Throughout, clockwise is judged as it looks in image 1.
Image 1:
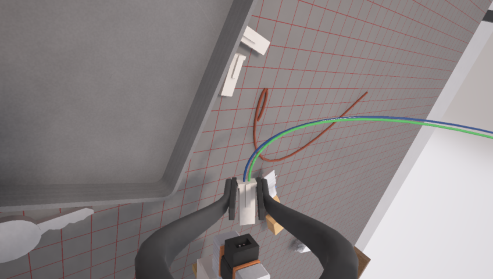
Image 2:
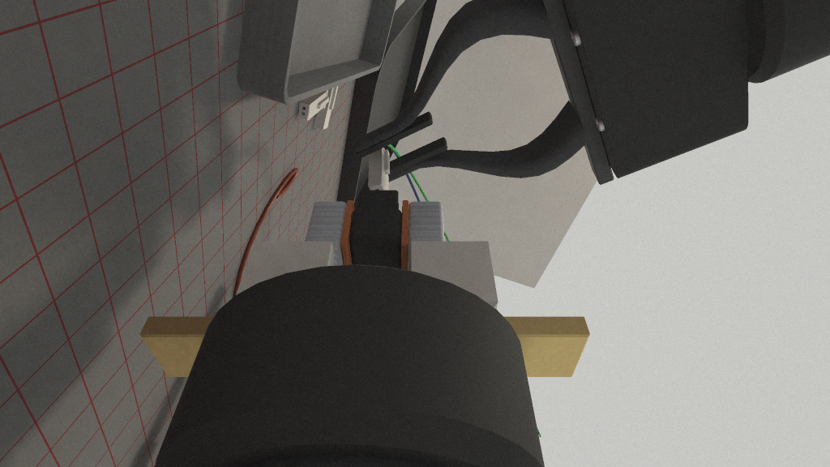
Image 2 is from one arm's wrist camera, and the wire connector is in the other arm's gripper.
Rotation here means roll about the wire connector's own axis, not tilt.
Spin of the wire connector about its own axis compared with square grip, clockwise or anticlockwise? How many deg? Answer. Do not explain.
anticlockwise, 12°
